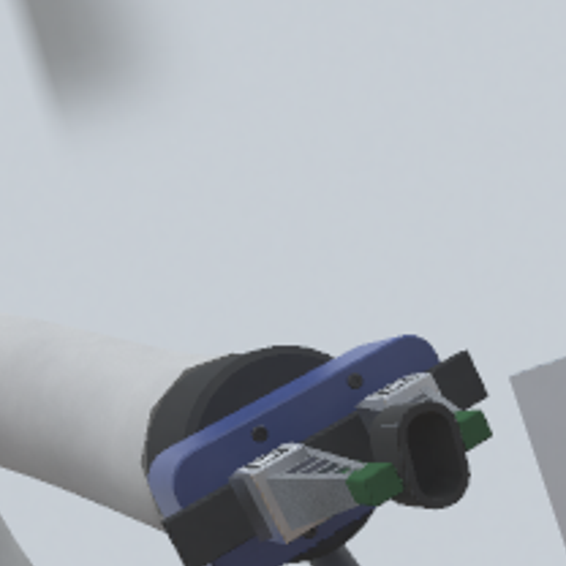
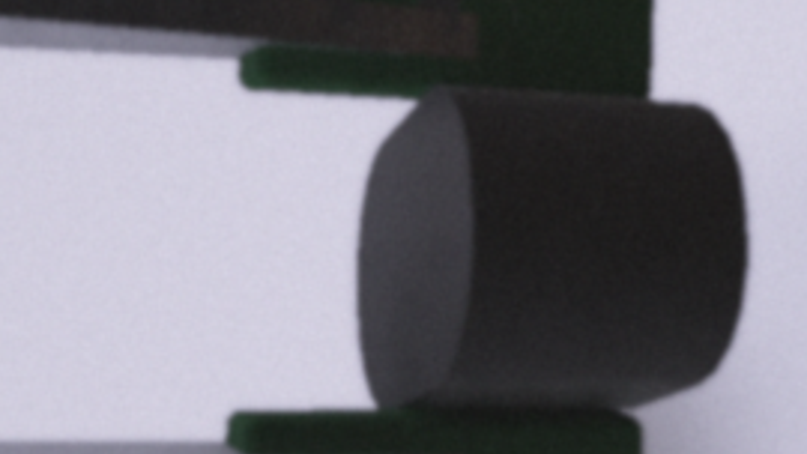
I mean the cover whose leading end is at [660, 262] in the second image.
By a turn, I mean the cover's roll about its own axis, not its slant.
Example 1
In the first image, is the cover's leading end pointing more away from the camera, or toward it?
Toward
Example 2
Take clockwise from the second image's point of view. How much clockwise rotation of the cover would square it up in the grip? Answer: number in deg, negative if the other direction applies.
+13
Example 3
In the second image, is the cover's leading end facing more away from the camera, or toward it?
Away
